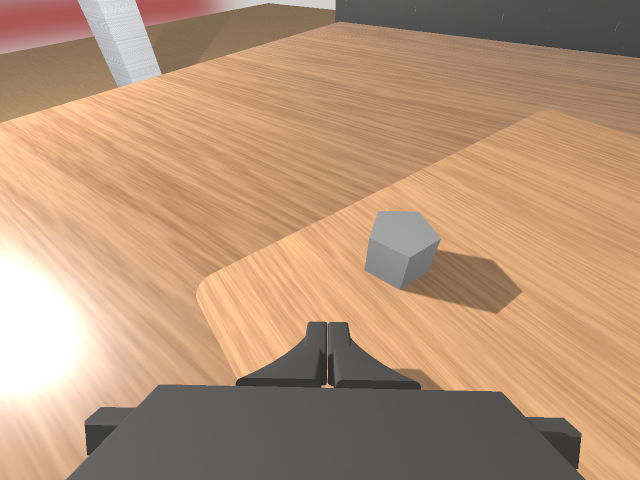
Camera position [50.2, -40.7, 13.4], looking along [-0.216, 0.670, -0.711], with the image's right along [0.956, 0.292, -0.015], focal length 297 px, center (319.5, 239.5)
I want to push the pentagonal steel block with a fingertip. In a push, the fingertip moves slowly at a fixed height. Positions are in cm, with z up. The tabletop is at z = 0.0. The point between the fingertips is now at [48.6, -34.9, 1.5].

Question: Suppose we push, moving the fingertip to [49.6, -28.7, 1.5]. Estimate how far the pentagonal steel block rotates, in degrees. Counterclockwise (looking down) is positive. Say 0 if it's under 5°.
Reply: -33

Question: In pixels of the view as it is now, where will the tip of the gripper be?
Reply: [375, 240]

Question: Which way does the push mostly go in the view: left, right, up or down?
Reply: up

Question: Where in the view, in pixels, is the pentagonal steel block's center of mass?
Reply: [398, 247]

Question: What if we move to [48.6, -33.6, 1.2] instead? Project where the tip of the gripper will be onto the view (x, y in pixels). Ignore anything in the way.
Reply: [335, 313]
